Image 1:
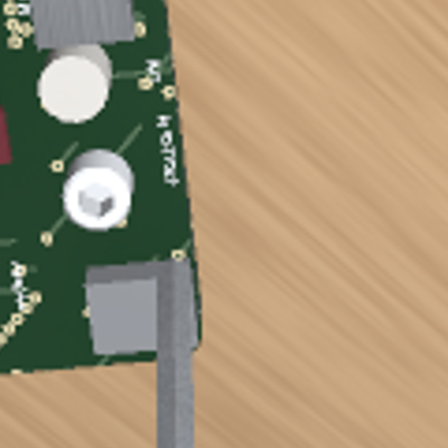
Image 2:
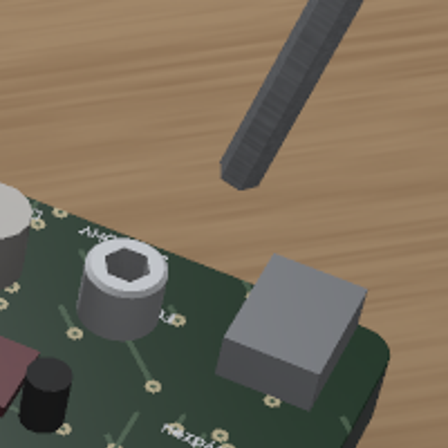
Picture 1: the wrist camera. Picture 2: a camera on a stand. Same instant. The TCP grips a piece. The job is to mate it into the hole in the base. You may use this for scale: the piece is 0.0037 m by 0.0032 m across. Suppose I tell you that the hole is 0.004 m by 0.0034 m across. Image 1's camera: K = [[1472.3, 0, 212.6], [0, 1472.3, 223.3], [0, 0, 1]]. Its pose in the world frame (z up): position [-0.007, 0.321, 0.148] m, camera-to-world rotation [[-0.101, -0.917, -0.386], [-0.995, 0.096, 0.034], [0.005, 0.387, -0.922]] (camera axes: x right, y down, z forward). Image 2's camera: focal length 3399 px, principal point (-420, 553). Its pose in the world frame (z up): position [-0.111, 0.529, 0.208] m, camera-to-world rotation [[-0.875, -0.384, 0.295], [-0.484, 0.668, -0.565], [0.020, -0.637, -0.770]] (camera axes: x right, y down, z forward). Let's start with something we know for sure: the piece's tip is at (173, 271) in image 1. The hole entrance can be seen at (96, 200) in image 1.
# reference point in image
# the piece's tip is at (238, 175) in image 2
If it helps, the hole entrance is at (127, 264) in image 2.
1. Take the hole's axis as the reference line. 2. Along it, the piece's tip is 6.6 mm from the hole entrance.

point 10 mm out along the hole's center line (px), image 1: (88, 240)
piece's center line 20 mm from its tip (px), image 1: (175, 410)
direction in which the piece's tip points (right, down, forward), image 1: [-0.03, -0.57, 0.82]
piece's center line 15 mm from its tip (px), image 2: (308, 50)
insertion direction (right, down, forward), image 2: [-0.02, 0.64, 0.77]
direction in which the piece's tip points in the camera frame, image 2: [-0.20, 0.55, 0.81]
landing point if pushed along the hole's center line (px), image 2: (224, 234)
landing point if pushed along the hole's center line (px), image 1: (174, 244)
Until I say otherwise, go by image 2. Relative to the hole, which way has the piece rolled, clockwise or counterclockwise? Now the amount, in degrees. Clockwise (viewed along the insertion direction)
clockwise, 6.0°
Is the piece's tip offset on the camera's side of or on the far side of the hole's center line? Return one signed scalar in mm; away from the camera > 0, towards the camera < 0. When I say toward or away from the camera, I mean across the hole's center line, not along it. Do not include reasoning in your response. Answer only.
+5.7
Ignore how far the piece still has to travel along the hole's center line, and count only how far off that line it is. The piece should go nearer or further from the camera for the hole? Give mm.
Nearer, 5.7 mm.
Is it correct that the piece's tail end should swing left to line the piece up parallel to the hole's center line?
yes
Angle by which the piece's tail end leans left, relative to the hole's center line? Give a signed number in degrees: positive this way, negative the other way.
-11.5
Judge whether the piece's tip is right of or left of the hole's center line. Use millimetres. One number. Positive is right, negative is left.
+7.1
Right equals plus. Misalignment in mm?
7.1 mm
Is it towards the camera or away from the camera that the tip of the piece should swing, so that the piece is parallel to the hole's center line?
towards
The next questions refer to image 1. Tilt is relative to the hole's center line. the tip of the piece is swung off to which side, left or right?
left
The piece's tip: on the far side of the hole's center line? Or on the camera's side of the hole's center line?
far side
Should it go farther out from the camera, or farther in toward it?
Farther in toward the camera, 3.8 mm.
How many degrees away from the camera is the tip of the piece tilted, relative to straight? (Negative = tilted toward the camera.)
-11.4°
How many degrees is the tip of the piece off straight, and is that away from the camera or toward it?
11.4°, toward the camera
